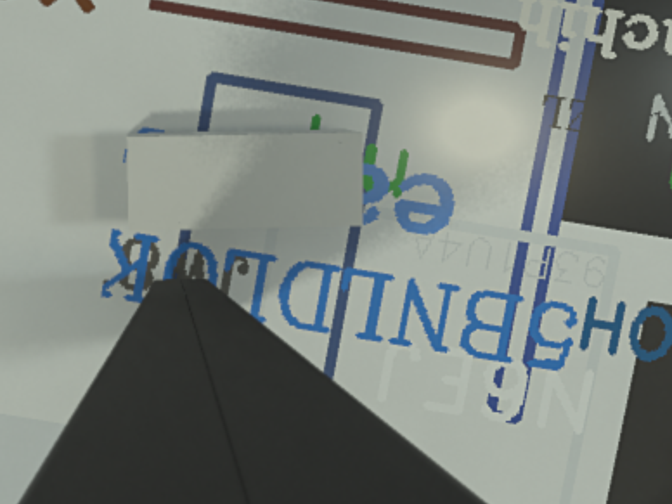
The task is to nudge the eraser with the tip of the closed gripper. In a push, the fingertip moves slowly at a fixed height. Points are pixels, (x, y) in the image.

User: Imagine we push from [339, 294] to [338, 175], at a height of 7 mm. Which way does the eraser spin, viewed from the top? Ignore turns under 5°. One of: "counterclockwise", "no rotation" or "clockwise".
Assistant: counterclockwise
